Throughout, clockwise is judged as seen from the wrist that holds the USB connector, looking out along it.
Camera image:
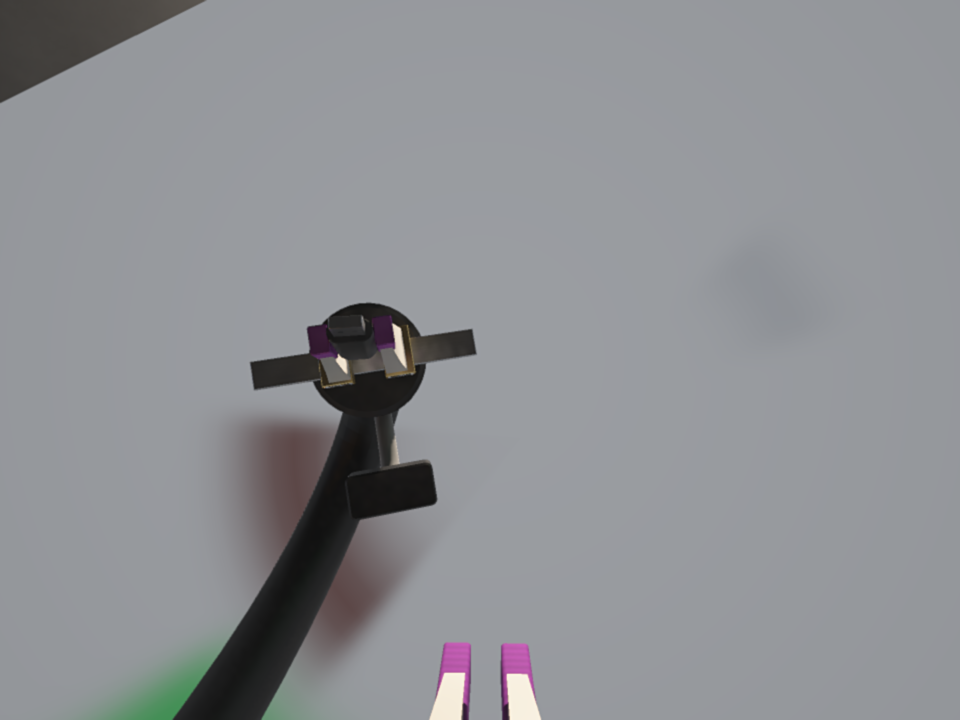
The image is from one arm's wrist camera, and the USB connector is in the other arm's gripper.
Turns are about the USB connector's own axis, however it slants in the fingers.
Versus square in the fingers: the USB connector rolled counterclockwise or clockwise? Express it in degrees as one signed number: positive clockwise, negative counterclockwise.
-4.8
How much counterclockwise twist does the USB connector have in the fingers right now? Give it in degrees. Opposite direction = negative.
+4.8
